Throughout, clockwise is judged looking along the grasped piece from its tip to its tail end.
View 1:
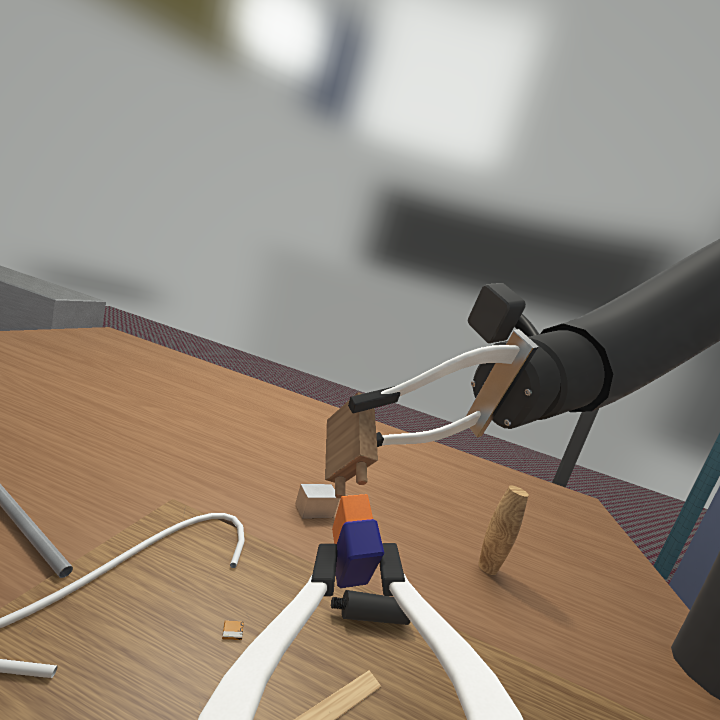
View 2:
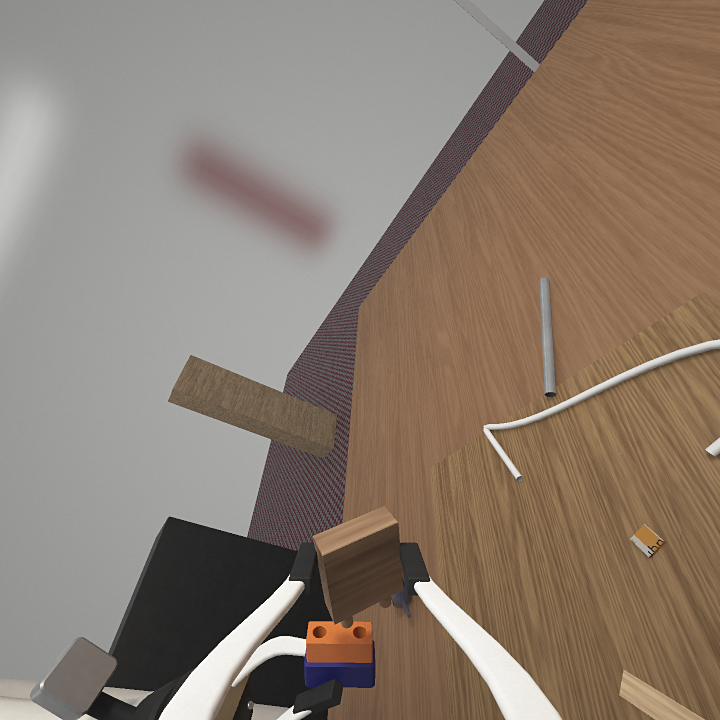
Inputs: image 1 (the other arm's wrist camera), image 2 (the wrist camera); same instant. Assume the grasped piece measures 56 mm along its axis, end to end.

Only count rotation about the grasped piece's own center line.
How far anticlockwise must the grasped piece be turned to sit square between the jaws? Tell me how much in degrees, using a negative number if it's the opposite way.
25.3
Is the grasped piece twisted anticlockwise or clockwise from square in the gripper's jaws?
Clockwise
